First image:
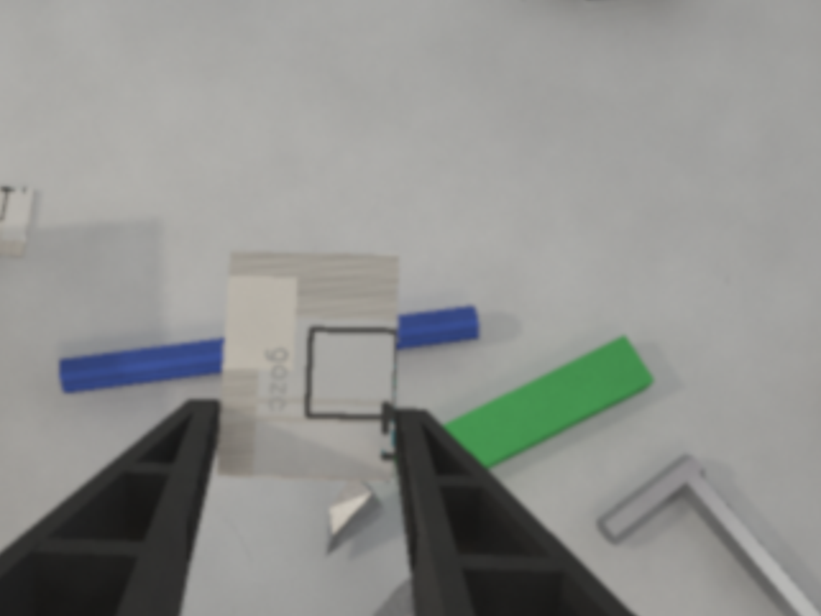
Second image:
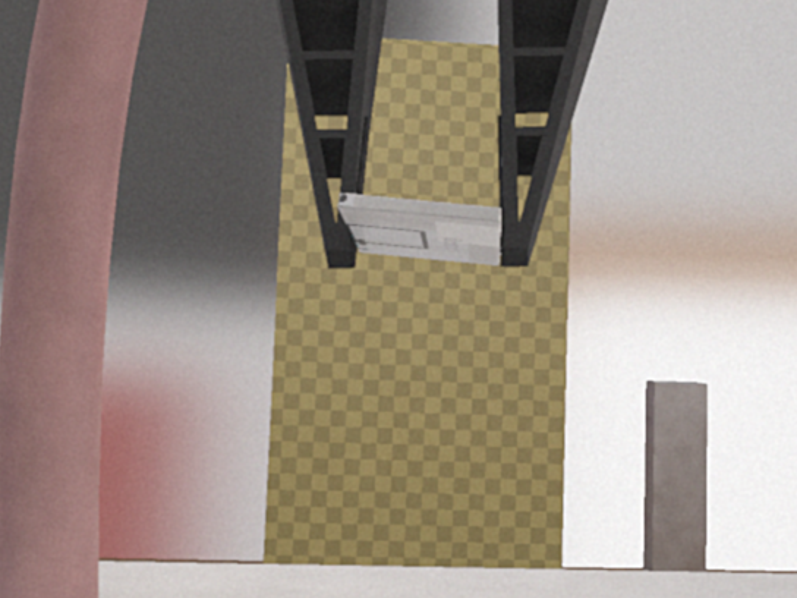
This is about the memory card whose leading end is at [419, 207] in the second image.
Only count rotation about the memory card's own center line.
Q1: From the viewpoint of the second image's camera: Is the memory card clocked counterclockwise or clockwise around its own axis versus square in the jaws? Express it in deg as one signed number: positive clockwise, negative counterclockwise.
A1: 6

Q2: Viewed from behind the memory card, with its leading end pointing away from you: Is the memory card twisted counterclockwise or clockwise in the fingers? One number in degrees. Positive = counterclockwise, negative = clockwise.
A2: 6

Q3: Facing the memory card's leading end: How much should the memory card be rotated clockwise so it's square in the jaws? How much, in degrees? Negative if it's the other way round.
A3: -6

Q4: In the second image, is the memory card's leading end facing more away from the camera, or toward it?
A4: toward
